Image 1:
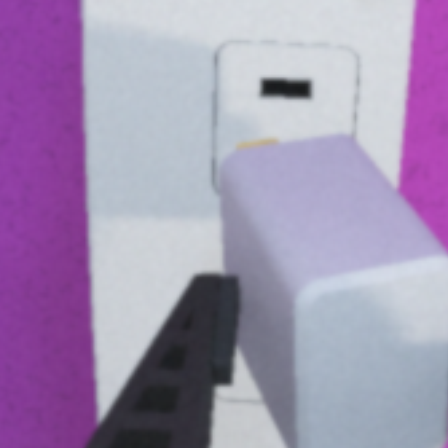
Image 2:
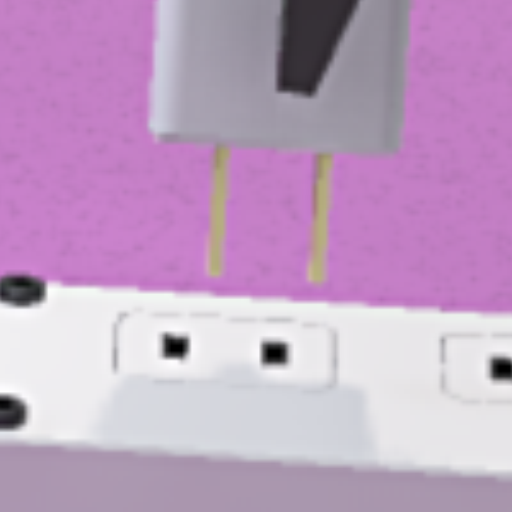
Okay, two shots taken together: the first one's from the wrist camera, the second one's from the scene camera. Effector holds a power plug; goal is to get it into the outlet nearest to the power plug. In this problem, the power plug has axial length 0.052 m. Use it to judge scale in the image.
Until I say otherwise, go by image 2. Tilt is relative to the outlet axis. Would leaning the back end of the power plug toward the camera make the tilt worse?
No
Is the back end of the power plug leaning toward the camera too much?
No
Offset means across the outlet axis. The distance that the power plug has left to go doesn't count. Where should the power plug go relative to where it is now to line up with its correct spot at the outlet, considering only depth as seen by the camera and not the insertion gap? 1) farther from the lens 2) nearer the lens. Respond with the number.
1
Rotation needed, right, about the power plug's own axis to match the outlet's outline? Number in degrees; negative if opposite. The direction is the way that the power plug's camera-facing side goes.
-3.7
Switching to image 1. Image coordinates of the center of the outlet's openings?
(284, 125)
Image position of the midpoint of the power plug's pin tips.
(256, 181)
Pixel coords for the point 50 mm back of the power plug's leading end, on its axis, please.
(375, 372)
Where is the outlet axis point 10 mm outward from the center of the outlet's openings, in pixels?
(282, 153)
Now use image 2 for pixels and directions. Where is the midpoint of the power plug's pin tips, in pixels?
(264, 279)
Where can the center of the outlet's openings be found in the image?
(225, 350)
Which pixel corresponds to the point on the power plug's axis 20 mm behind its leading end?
(275, 119)
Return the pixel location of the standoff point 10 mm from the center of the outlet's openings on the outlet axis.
(230, 276)
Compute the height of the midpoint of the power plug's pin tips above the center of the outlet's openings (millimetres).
11 mm
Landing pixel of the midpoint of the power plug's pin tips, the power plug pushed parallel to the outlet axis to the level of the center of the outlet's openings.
(258, 363)
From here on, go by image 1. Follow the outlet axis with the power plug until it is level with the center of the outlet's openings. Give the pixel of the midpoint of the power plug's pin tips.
(260, 148)
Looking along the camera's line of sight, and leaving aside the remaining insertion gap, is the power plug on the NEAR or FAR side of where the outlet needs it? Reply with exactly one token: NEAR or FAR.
FAR
